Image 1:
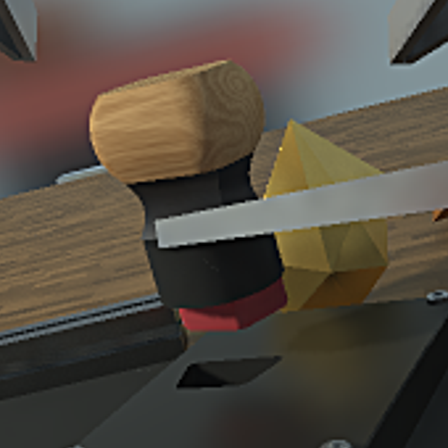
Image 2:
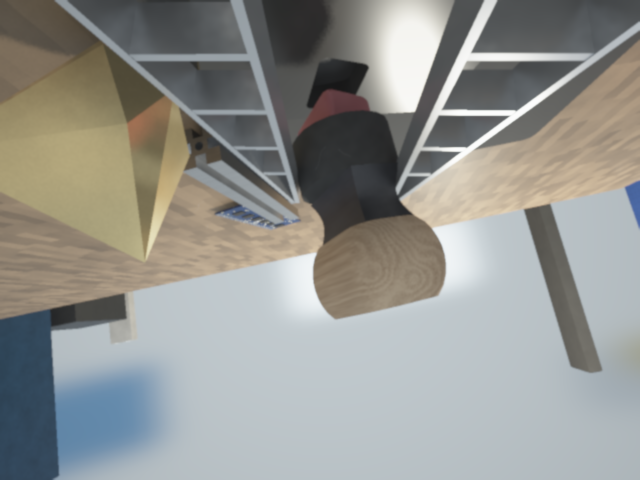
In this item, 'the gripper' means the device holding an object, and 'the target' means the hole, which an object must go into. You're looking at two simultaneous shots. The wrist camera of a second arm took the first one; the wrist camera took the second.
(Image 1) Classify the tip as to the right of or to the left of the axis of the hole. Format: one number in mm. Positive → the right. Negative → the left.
6.3
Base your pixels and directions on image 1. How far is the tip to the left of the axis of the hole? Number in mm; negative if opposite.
-6.3
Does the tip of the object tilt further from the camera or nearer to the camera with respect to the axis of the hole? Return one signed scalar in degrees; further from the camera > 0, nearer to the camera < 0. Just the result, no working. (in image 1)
2.5
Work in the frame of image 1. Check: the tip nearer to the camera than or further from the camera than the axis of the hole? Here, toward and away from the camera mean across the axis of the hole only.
Further
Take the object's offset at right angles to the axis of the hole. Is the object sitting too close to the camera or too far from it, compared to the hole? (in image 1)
Too far
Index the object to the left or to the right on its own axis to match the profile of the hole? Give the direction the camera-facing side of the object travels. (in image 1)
Right
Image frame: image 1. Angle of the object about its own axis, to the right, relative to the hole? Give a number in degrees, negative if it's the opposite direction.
-10.5
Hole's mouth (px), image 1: (223, 373)
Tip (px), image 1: (230, 316)
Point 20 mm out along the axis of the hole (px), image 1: (205, 307)
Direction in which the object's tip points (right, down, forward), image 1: [0.27, 0.95, 0.14]
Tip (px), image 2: (332, 114)
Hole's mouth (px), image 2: (337, 84)
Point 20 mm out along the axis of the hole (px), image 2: (347, 131)
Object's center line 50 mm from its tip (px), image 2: (366, 244)
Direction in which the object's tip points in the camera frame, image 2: [-0.23, -0.96, 0.18]
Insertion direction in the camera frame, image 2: [-0.19, -0.96, 0.19]
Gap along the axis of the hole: 14.6 mm
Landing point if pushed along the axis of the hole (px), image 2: (324, 79)
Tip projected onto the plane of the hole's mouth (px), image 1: (243, 364)
